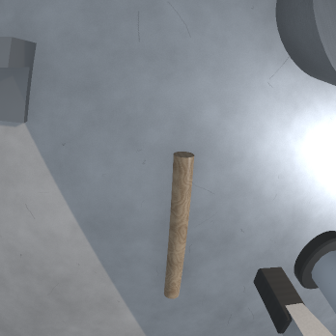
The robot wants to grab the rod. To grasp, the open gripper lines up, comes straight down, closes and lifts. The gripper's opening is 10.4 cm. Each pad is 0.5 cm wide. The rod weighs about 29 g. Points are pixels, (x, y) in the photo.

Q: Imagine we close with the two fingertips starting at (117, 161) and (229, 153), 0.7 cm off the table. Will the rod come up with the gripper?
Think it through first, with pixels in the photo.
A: Way in: clear.
The fingers overlap it by 1.2 cm from their tips.
Width at the pads: 1.8 cm
Once gripped, the pads press on it head-on.
Weight: about 29 g
Center of mass: (177, 235), 8.5 cm horizontally from the middle of where it's gripped
The pads can hold that.
Answer: Yes
